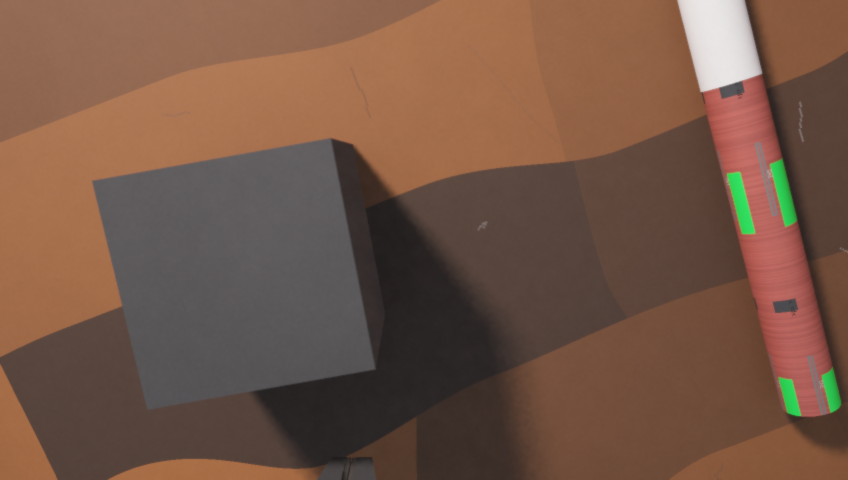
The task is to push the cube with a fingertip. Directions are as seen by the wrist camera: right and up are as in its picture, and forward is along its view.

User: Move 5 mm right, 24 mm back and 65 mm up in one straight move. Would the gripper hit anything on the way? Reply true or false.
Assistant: true

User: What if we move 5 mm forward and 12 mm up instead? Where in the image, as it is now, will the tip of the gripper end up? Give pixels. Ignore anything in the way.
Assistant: (354, 419)

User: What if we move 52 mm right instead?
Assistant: (543, 467)

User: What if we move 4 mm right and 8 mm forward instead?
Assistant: (370, 457)
